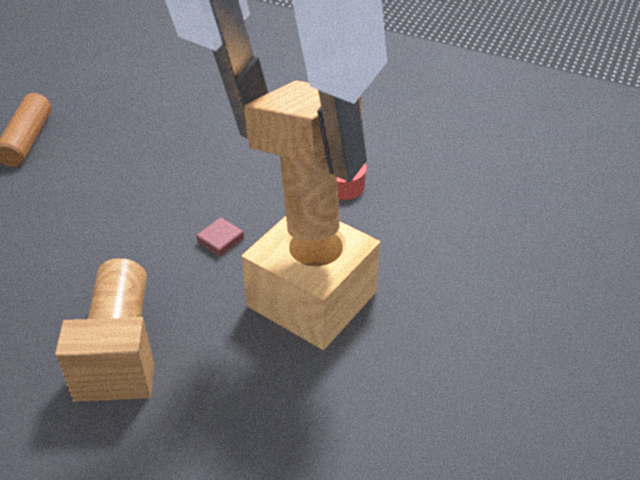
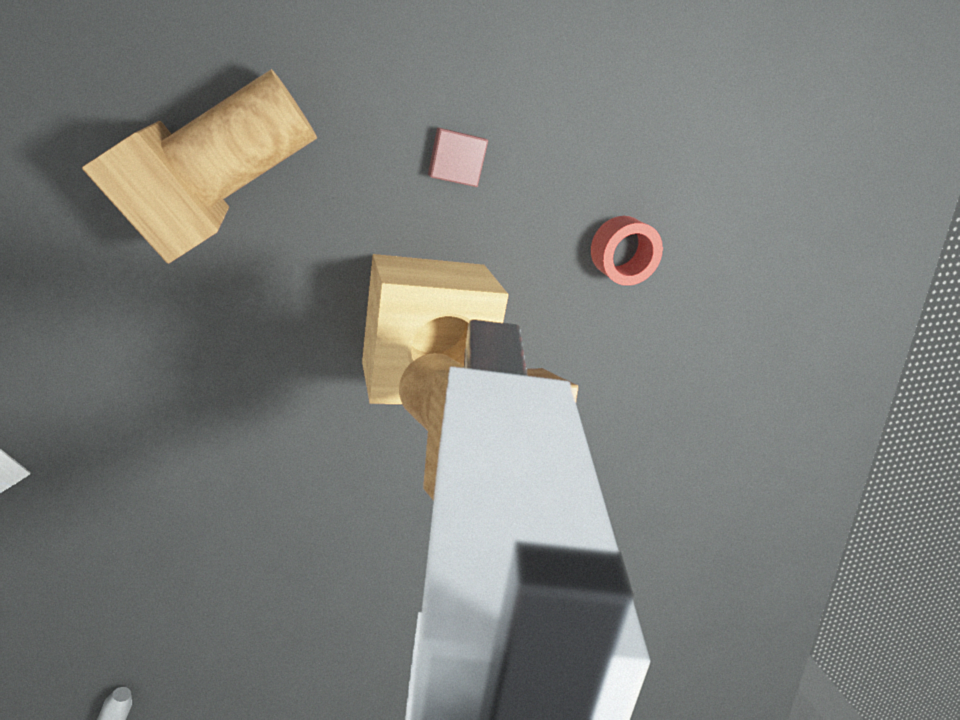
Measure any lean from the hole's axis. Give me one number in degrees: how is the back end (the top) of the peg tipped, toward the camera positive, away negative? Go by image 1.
-15°
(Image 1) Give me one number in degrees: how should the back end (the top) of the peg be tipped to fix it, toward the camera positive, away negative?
+15°
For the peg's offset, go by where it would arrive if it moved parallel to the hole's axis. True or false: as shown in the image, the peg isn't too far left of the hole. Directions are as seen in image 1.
False
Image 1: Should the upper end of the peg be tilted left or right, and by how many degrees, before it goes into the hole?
Right, 4 degrees
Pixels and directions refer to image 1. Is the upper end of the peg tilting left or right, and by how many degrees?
Left, 4 degrees
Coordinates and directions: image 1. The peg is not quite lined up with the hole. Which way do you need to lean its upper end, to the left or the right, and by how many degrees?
To the right, 4°
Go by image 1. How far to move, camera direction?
10 mm away from the camera.
